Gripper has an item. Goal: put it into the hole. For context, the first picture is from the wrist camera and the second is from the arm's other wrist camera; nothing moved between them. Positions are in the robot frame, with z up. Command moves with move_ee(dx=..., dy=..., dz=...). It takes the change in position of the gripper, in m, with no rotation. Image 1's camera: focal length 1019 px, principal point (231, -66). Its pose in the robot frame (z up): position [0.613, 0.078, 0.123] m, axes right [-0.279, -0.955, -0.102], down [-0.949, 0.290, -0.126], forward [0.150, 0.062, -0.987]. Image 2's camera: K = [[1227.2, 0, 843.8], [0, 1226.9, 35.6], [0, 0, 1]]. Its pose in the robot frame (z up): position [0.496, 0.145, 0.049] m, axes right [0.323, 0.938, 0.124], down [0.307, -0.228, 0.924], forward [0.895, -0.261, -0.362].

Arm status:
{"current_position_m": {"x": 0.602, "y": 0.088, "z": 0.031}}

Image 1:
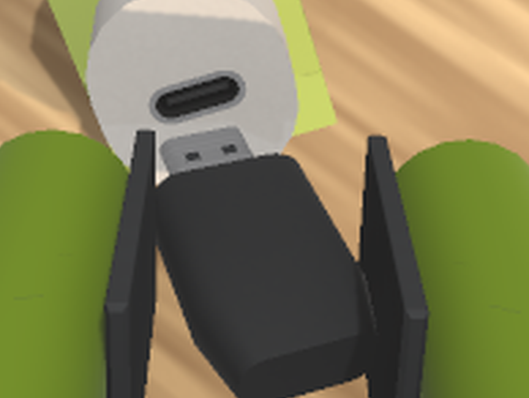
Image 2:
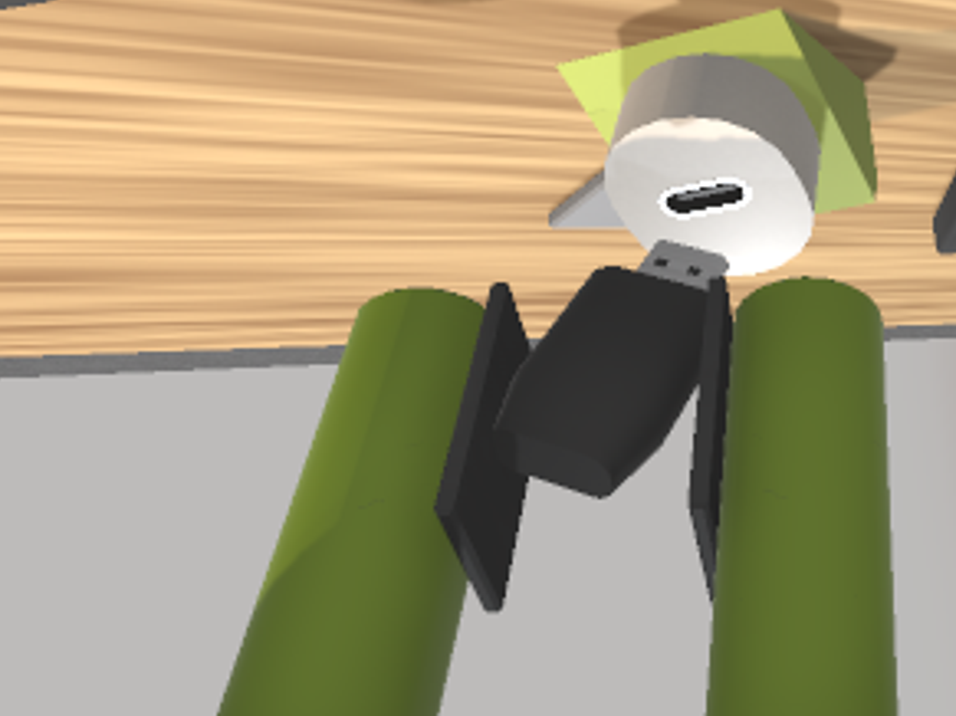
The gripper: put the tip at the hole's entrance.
move_ee(dx=0.004, dy=0.000, dz=-0.007)
